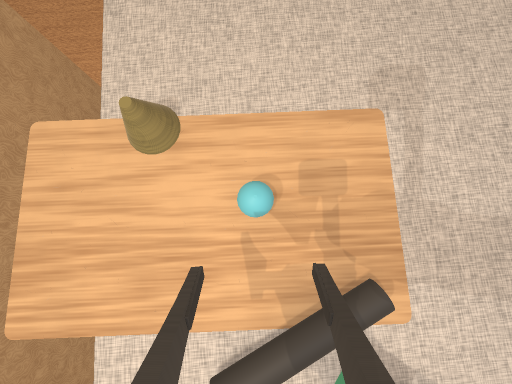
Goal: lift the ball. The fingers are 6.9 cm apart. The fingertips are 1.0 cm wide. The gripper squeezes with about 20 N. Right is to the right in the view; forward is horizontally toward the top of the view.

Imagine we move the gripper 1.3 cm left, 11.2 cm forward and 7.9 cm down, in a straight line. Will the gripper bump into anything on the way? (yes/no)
no
